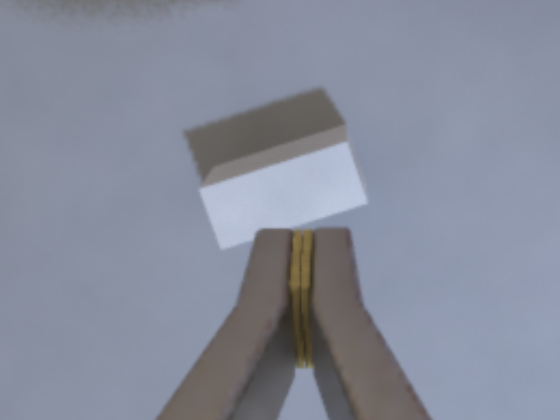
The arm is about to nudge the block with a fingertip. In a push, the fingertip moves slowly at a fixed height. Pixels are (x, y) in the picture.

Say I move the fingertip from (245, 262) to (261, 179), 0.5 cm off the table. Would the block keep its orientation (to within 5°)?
No
